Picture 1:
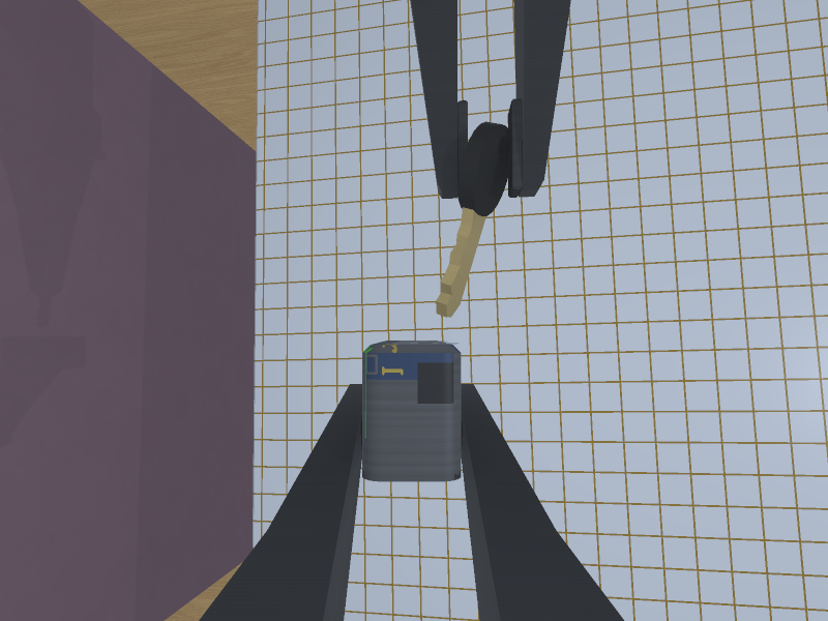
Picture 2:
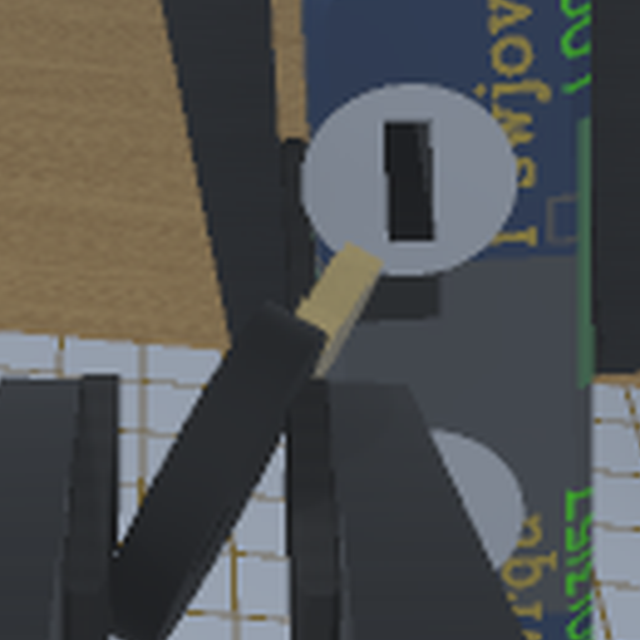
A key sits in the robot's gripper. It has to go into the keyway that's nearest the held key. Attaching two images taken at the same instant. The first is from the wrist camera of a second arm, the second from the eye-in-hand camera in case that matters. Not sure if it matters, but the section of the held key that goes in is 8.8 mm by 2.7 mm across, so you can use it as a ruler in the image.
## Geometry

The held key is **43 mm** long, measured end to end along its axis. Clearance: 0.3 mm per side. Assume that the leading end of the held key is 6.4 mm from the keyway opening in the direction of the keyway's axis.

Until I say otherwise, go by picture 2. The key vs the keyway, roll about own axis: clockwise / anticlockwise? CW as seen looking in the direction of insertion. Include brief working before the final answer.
Across its tip, its midline runs from (334, 274) to (370, 293)
Matched to the keyway, that would run from (332, 282) to (372, 284)
So it's rolled about 27° clockwise
So: Clockwise

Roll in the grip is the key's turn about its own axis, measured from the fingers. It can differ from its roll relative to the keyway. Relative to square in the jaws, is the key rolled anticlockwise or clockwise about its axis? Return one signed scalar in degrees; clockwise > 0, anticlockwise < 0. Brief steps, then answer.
Across its tip, its midline runs from (334, 274) to (370, 293)
Square in the fingers, that would run from (332, 281) to (372, 285)
So it's rolled about 24° clockwise
So: 24

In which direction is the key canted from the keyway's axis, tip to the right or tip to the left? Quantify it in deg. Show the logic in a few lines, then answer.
Tip at (352, 283)
30 mm back along its center line: (228, 454)
If it were straight, that would be at (379, 556)
The difference has a component of 136.4 px to the left
At about 18.06 px/mm, that's 136.4 / 18.06 = 7.6 mm
Its tail end leans asin(7.6 / 30) = 15° that way, so its tip points to the right
So: Right, 15°

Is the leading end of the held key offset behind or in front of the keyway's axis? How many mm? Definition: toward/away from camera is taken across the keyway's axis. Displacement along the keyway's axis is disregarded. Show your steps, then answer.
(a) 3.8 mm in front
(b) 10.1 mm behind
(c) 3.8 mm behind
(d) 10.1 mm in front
Picture 2: tip at (352, 283), keyway at (409, 181)
Picture 1: tip at (444, 315), keyway at (425, 343)
Let g be the gap along the axis, d the offset away from picture 2's camera, and s the offset to the right in picture 2
s ≈ -4.7 mm
In picture 2 it looks 6.2 mm out along the axis: 0.47 g + 0.88 d + 0.03 s = 6.2
In picture 1 it looks 6.4 mm out along the axis: 1.0 g + 0.02 d = 6.4
Solving: g = 6.3 mm, d = 3.8 mm
So: c

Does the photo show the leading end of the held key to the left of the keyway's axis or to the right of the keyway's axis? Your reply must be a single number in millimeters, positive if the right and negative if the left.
-4.7

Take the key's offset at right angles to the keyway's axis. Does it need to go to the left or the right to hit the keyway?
right

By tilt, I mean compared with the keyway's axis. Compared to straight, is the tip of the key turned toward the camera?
No

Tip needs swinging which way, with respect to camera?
Toward the camera.
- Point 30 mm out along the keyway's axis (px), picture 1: (425, 208)
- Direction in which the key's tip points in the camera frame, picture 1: [-0.27, 0.95, 0.17]
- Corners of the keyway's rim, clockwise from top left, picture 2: (382, 121), (430, 118), (435, 239), (388, 242)
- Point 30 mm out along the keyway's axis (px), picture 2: (446, 425)
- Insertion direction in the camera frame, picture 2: [0.01, -0.39, 0.92]
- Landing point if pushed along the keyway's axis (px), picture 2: (347, 237)
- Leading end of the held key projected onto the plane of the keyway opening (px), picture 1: (444, 343)
